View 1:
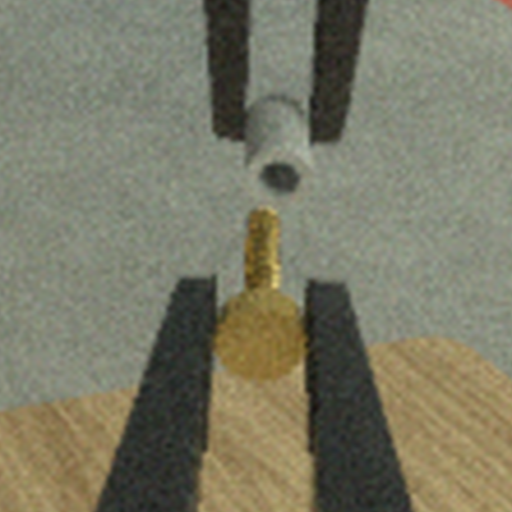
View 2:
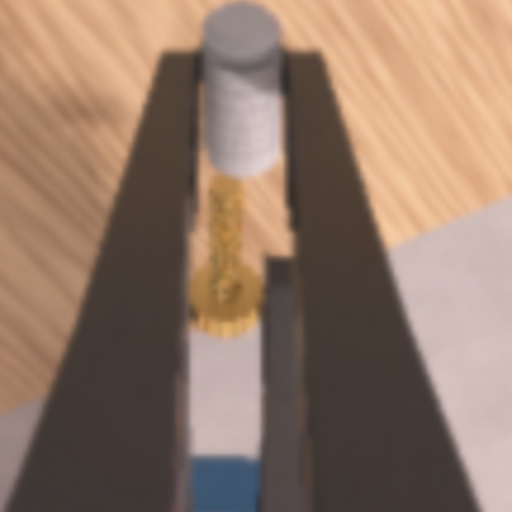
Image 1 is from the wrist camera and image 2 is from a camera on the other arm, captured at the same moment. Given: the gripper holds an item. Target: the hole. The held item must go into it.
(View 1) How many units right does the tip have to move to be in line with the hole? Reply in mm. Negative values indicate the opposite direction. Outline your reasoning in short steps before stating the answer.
Tip at (263, 221), hole at (278, 179)
Gap along the axis ≈ 10.0 mm
Pushed straight in, it lands at (262, 191)
Its miss has a component of 16.5 px left
Scale that way ≈ 6.6 px/mm
Offset = 16.5 / 6.6 = 2.5 mm
Answer: 2.5
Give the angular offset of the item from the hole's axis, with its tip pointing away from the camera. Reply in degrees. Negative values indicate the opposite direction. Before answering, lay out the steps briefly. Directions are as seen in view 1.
If it were straight, the item would be seen about 27° from end-on
It's seen about 31° from end-on
Its back end leans 31 - 27 = 4° farther from the camera, so its tip points closer to the camera
Answer: -4
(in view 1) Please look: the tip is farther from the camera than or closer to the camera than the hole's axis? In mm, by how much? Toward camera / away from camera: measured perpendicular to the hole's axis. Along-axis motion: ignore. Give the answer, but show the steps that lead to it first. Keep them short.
View 1: tip at (263, 221), hole at (278, 179)
View 2: tip at (226, 185), hole at (242, 148)
Let g be the gap along the axis, d the offset away from view 1's camera, and s the offset to the right in view 1
s ≈ -2.5 mm
In view 1 it looks 6.0 mm out along the axis: 0.43 g + 0.9 d + 0.01 s = 6.0
In view 2 it looks 5.1 mm out along the axis: 0.67 g - 0.74 d + 0.06 s = 5.1
Solving: g = 10.0 mm, d = 1.9 mm
Answer: 1.9 mm farther
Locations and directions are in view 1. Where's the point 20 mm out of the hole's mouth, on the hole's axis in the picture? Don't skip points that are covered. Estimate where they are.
(281, 241)
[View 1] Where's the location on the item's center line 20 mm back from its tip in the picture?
(261, 296)
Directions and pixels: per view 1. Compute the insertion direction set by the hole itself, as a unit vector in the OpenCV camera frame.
[0.01, -0.49, 0.87]
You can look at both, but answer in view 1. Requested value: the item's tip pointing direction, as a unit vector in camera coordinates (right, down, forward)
[0.03, -0.55, 0.84]
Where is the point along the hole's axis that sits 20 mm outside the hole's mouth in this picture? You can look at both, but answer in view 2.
(243, 241)
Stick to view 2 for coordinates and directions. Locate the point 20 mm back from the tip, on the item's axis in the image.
(225, 265)
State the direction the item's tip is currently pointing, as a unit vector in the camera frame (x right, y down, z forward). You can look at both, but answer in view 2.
[0.00, -0.70, -0.71]
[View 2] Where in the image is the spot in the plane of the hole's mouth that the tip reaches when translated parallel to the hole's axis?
(225, 137)
